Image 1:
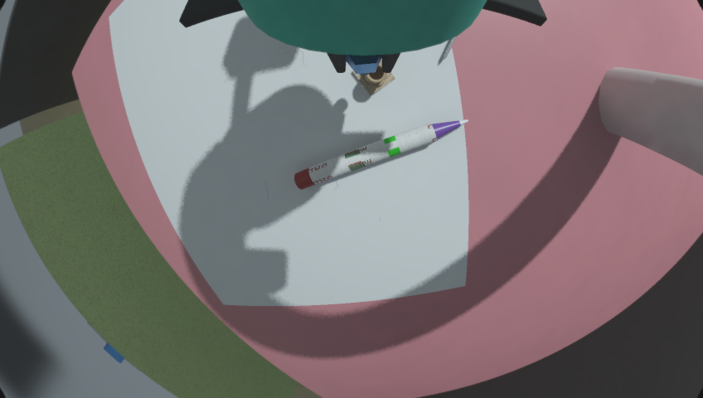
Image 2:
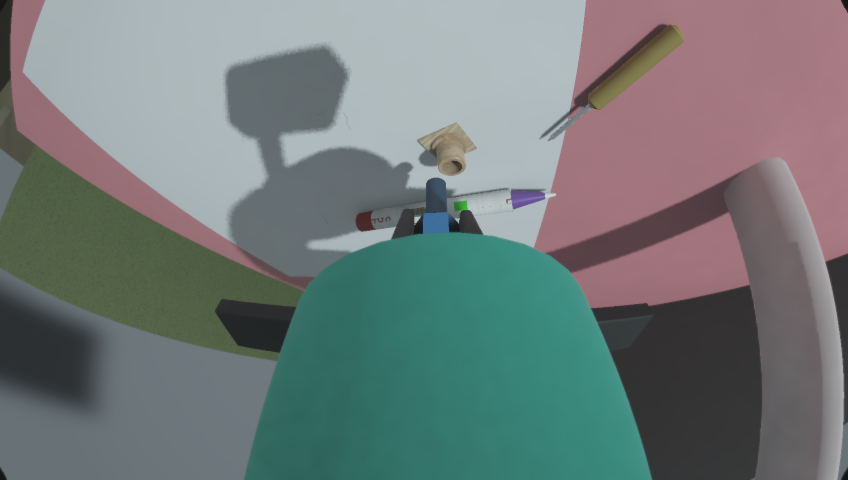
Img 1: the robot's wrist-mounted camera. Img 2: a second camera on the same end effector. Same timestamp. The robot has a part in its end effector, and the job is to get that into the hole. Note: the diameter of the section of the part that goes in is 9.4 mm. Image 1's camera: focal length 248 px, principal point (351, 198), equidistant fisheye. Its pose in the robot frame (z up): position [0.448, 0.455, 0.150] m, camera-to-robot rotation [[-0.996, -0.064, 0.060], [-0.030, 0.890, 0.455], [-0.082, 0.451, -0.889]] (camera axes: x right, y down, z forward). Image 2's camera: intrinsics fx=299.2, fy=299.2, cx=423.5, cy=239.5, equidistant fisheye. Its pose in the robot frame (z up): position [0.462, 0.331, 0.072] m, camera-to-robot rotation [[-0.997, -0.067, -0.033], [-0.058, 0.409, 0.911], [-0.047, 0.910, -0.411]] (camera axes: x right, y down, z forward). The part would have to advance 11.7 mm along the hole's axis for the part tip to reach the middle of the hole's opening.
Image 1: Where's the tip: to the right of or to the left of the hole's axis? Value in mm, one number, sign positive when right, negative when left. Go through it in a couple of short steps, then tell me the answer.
Tip at (363, 68), hole at (376, 72)
Gap along the axis ≈ 11.7 mm
Pushed straight in, it lands at (363, 70)
Its miss has a component of 13.4 px left
Scale that way ≈ 1.51 px/mm
Offset = 13.4 / 1.51 = 8.9 mm
=> -8.9
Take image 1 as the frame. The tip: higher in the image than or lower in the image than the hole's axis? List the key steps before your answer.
Tip at (363, 68), hole at (376, 72)
Gap along the axis ≈ 11.7 mm
Pushed straight in, it lands at (363, 70)
Its miss has a component of 1.5 px toward the top of the picture
Scale that way ≈ 1.45 px/mm
Offset = 1.5 / 1.45 = 1.0 mm
=> Higher
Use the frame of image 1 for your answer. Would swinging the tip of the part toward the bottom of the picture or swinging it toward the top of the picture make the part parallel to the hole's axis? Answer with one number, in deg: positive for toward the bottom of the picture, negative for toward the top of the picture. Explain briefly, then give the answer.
Tip at (363, 68)
20 mm back along its center line: (363, 60)
If it were straight, that would be at (365, 64)
The difference has a component of 4.1 px toward the top of the picture
At about 1.76 px/mm, that's 4.1 / 1.76 = 2.3 mm
Its rear end leans asin(2.3 / 20) = 7° that way, so its tip points toward the bottom of the picture
=> -7
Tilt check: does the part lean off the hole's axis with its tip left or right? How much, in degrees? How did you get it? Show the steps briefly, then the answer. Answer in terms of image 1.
Tip at (363, 68)
20 mm back along its center line: (363, 60)
If it were straight, that would be at (365, 64)
The difference has a component of 2.0 px left
At about 1.87 px/mm, that's 2.0 / 1.87 = 1.1 mm
Its rear end leans asin(1.1 / 20) = 3° that way, so its tip points right
=> 3° right
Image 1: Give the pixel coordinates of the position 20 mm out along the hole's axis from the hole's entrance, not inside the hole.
(379, 69)
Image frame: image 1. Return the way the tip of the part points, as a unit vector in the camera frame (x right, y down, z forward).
[0.05, -0.28, 0.96]
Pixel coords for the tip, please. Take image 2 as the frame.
(436, 184)
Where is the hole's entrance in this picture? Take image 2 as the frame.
(452, 167)
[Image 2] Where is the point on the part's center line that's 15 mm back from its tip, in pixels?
(436, 209)
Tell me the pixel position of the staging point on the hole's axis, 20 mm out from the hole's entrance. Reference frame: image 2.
(456, 200)
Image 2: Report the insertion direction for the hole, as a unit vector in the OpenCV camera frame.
[-0.04, -0.88, 0.47]
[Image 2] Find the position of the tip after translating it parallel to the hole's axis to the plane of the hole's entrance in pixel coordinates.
(434, 166)
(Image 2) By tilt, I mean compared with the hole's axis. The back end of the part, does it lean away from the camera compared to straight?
No
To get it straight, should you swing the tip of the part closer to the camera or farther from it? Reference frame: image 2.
closer
